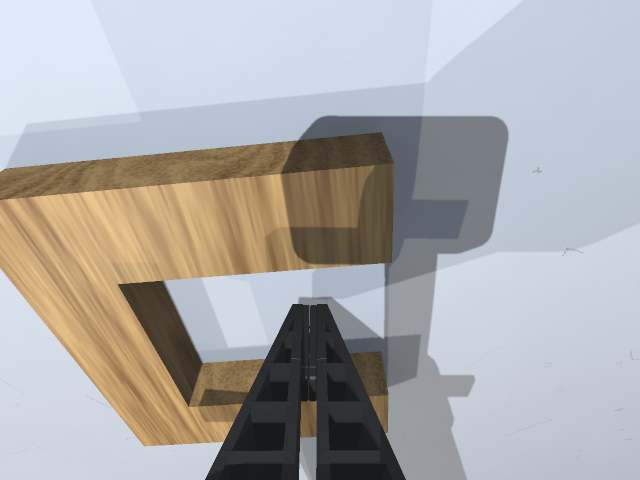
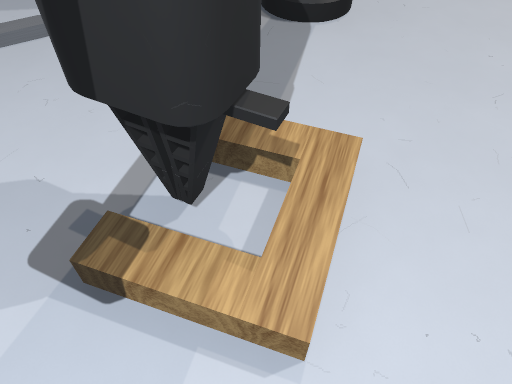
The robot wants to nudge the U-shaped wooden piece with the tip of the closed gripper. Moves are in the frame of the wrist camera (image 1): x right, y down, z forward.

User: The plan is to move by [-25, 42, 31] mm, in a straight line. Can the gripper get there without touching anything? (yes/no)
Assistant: no

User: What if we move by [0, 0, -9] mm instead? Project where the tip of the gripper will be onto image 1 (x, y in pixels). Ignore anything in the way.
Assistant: [309, 322]
